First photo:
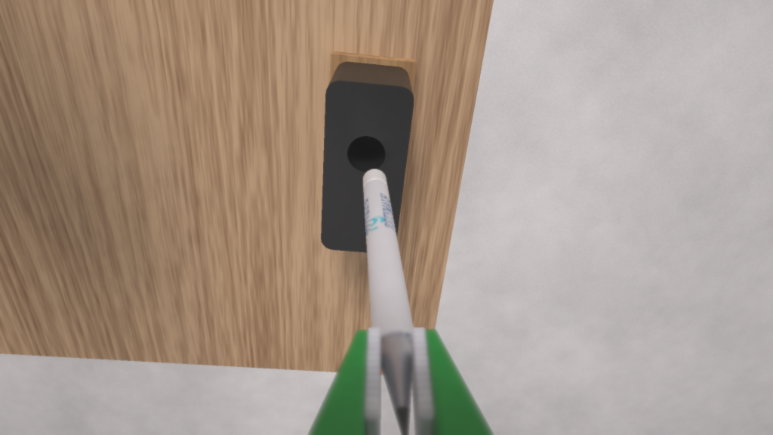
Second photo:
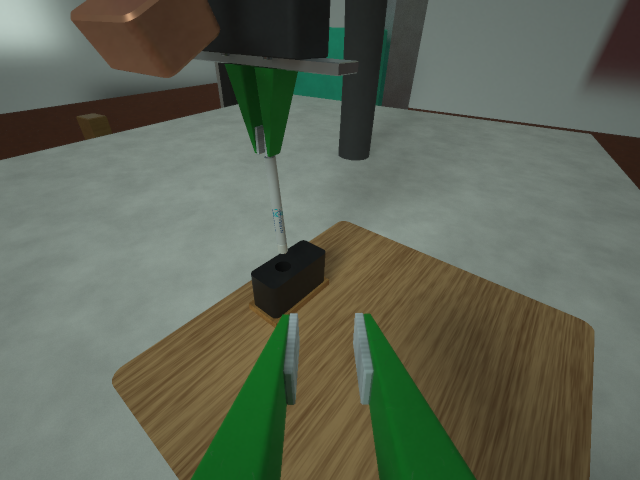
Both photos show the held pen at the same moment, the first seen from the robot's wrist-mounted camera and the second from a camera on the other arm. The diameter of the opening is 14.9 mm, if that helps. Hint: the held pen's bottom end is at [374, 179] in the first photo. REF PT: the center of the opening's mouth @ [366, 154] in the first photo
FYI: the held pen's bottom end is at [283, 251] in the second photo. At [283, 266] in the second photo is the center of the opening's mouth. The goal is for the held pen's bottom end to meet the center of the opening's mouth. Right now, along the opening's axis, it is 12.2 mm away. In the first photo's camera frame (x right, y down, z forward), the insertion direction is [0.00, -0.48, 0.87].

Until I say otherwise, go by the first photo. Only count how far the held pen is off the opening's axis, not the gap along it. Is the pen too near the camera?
No
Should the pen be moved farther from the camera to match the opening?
No
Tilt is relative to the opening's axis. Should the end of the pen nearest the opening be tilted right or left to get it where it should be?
right
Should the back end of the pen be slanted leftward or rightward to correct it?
It should be slanted leftward.
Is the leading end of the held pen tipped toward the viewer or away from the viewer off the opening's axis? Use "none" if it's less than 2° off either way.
away
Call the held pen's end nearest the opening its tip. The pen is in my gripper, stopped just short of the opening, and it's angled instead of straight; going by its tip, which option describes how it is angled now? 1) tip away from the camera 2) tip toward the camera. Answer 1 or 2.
1
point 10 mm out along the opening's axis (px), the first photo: [365, 164]
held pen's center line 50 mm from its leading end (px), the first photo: [382, 247]
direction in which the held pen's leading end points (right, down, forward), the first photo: [-0.07, -0.45, 0.89]
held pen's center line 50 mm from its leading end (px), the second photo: [276, 203]
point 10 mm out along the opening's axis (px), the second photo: [282, 257]
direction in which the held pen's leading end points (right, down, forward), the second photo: [0.04, 0.82, 0.57]
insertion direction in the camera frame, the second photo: [-0.03, 0.82, 0.57]
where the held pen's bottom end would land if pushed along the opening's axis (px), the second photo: [283, 262]
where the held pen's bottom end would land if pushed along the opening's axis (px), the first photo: [375, 166]
